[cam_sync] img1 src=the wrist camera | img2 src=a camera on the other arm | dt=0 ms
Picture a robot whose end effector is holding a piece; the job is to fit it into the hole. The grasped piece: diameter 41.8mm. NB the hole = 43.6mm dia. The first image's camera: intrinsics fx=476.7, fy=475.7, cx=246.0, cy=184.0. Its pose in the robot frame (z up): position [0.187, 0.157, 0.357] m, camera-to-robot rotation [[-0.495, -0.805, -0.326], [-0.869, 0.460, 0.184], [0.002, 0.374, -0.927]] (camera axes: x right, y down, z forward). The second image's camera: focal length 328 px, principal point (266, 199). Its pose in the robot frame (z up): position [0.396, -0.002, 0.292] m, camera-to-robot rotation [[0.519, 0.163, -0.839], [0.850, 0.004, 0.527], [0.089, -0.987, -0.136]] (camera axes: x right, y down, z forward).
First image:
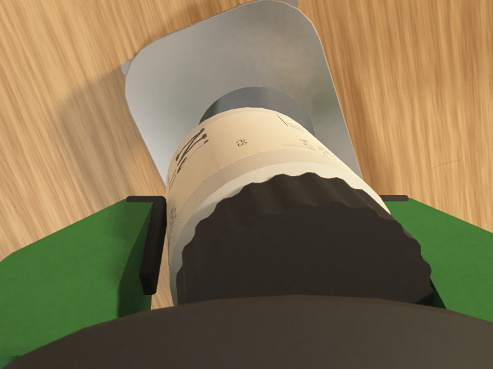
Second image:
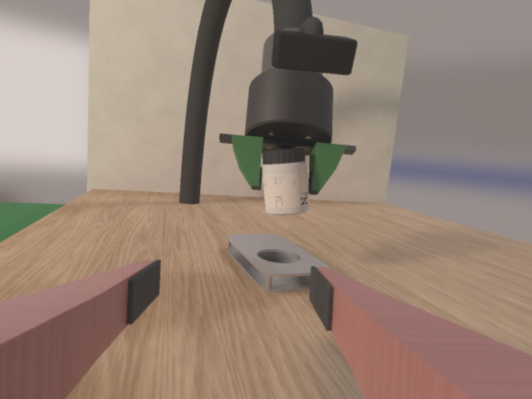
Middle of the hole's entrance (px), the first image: (255, 147)
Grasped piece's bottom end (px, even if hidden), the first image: (246, 184)
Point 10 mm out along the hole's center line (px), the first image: (256, 156)
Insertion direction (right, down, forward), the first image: [0.00, -0.37, 0.93]
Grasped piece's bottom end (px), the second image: (287, 211)
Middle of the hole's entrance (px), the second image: (279, 255)
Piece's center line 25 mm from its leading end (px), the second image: (285, 185)
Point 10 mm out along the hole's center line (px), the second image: (280, 246)
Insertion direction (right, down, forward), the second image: [-0.09, 0.99, 0.14]
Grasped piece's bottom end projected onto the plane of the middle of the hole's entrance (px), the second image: (282, 257)
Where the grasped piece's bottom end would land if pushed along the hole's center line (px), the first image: (245, 135)
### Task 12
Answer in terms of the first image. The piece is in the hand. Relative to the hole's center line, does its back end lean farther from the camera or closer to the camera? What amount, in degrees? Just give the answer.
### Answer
0°
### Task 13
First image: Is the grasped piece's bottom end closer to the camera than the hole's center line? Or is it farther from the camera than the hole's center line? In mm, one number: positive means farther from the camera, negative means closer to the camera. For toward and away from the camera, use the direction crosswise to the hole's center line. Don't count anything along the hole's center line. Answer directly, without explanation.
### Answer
-4.6
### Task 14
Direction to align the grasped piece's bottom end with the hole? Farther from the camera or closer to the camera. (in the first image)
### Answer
Farther
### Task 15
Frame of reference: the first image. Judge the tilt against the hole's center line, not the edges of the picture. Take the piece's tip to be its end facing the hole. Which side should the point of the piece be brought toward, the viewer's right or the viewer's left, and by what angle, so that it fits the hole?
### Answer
The viewer's right, 10°
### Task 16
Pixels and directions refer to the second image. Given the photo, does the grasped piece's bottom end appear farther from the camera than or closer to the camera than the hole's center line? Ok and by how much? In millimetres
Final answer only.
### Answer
4.1 mm closer
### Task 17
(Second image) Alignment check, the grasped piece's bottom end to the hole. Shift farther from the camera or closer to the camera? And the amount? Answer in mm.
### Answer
4.1 mm farther
